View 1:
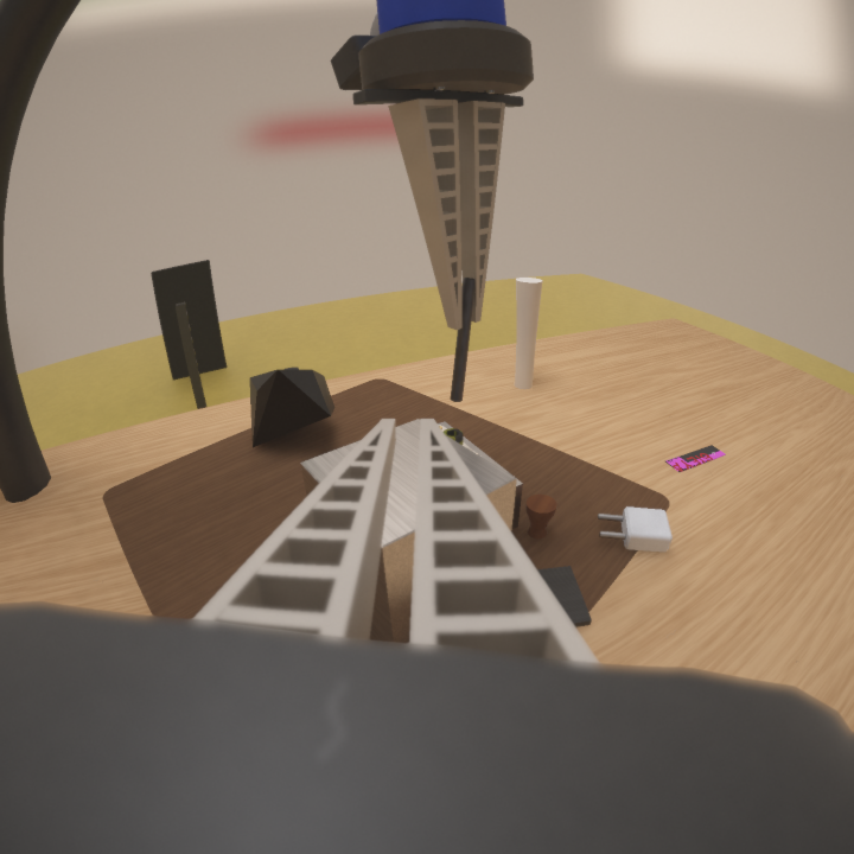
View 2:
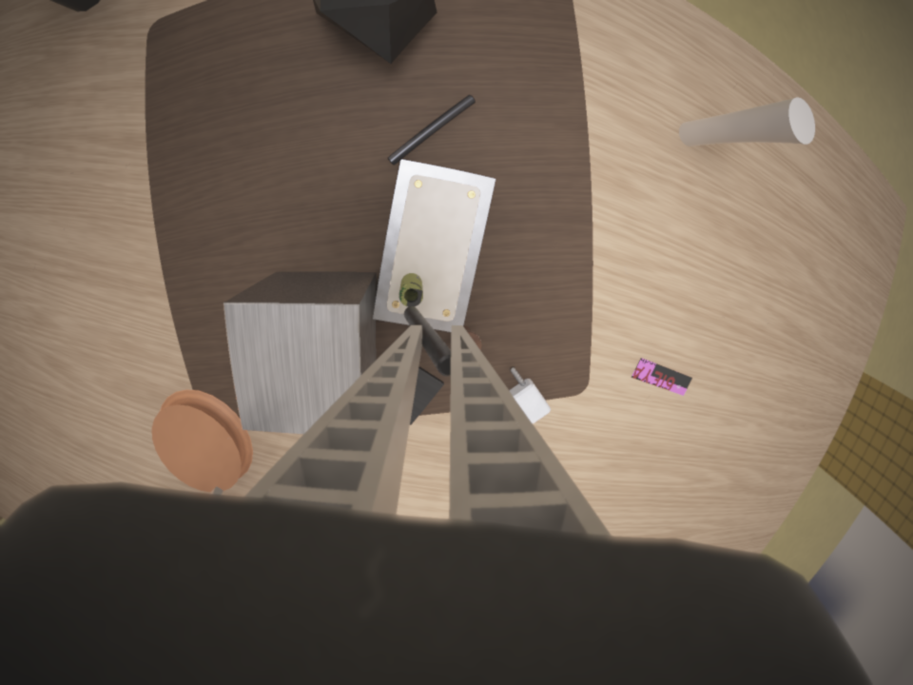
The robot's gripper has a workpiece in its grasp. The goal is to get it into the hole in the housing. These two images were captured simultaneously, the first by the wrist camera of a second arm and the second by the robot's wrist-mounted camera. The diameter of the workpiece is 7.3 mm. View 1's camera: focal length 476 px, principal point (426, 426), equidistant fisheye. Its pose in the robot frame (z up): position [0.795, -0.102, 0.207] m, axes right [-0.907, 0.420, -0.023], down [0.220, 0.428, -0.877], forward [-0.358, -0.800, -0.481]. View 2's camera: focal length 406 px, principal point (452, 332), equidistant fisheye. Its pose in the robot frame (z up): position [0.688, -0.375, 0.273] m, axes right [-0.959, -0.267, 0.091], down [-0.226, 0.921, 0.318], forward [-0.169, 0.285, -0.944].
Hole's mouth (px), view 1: (452, 433)
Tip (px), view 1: (456, 400)
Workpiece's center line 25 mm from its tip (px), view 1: (460, 359)
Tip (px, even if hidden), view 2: (411, 313)
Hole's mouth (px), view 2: (411, 295)
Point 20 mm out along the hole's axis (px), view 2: (410, 305)
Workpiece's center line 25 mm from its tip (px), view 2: (420, 327)
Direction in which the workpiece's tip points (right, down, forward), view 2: [-0.26, -0.28, 0.92]
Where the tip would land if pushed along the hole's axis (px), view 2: (411, 301)
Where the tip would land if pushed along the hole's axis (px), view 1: (455, 434)
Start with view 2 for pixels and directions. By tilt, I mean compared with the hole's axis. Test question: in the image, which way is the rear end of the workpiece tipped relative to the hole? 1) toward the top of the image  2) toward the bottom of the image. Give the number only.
1
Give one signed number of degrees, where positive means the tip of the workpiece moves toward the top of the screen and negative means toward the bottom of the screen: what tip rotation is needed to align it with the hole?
2
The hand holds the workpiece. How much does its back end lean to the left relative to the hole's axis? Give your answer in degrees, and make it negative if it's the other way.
-10
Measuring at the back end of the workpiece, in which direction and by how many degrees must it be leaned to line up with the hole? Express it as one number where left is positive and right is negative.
+10°
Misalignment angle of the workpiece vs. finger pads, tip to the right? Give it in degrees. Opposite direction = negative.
-15
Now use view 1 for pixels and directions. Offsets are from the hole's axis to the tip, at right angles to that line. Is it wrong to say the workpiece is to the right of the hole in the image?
No
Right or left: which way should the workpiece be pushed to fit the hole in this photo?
It should be pushed to the left.
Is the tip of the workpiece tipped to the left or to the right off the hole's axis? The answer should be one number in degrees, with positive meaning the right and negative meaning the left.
-6
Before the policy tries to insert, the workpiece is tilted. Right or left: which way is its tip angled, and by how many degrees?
Left, 6 degrees
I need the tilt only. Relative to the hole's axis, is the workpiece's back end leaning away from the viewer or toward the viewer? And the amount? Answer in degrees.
8 degrees away
